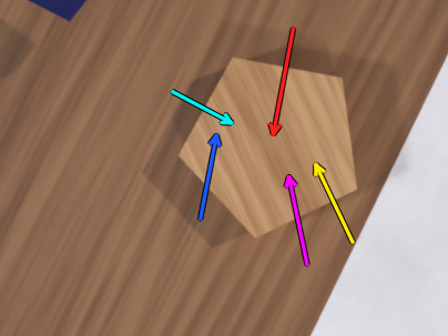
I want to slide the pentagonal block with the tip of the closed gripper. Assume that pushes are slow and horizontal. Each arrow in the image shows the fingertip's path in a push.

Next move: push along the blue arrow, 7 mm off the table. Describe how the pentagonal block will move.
It slides, and turns clockwise by about 25° (seen from above).
